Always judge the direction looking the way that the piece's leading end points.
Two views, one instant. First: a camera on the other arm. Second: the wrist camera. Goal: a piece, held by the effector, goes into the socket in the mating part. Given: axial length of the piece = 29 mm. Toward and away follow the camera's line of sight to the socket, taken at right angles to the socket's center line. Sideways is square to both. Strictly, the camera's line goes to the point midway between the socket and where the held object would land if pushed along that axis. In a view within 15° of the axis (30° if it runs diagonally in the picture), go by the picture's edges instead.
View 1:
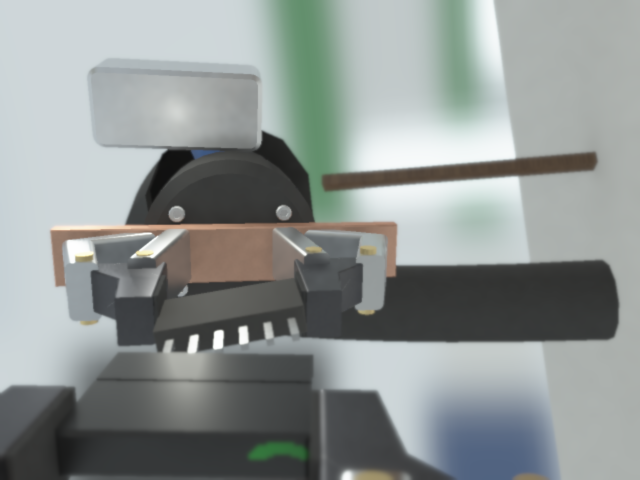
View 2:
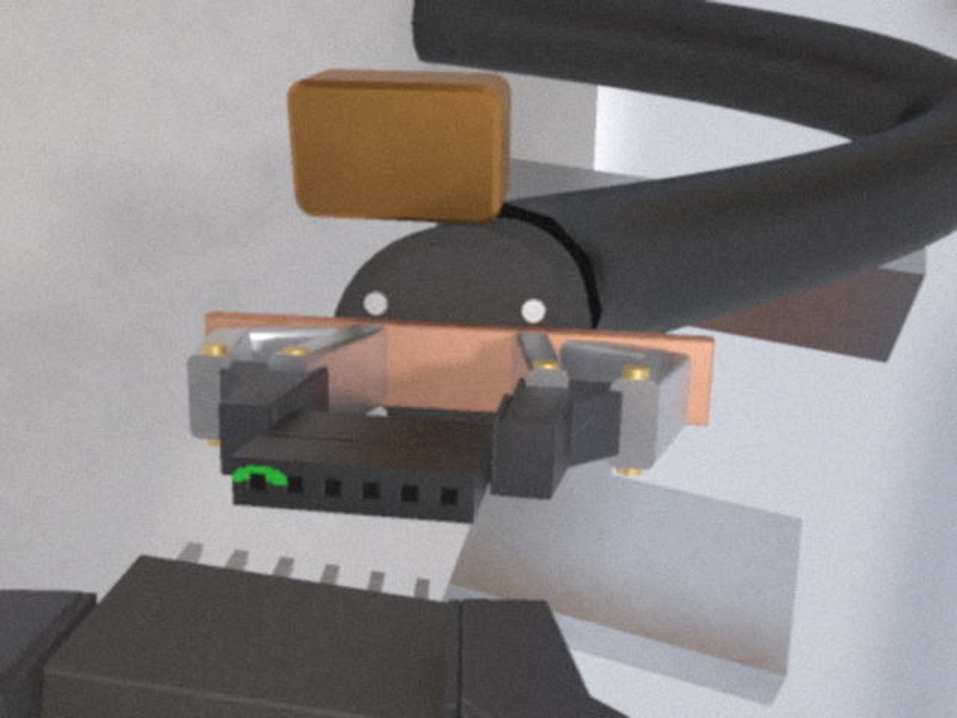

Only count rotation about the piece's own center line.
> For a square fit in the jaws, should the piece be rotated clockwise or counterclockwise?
counterclockwise
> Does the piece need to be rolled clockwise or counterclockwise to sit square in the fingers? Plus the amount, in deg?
counterclockwise, 8°
